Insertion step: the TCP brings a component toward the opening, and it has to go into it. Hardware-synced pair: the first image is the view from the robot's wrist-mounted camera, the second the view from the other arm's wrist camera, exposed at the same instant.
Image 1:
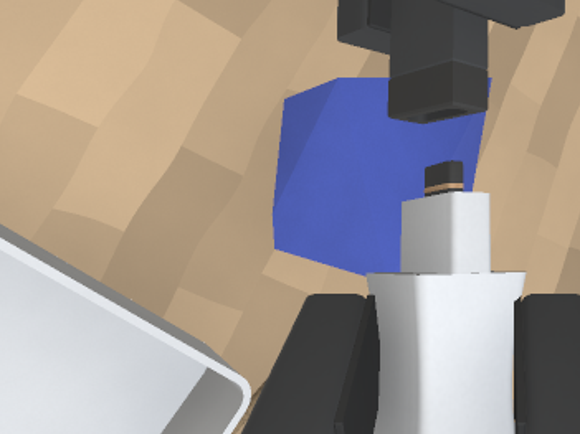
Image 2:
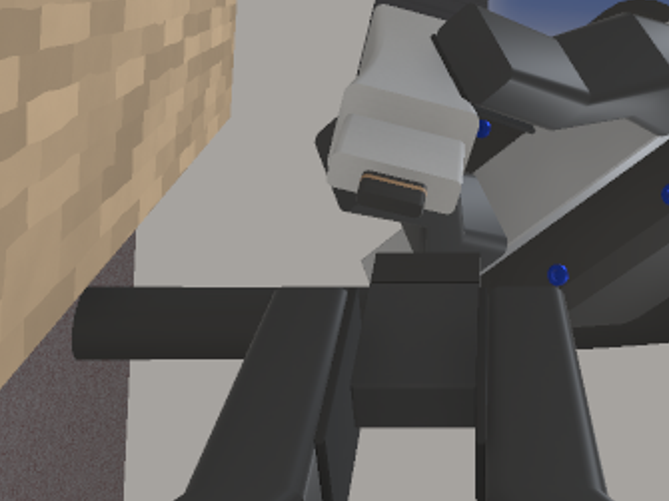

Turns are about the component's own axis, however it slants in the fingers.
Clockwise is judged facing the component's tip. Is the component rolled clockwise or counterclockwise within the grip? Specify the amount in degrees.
31.1 deg counterclockwise
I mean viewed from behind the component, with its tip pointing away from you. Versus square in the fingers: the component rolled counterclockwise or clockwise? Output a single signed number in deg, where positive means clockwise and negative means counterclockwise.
+31.1
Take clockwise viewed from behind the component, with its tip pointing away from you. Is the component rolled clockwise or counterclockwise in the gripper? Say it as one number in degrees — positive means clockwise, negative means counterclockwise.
+31.1
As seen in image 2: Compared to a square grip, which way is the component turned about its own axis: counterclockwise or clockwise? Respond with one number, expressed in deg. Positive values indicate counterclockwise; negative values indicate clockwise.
+31.1
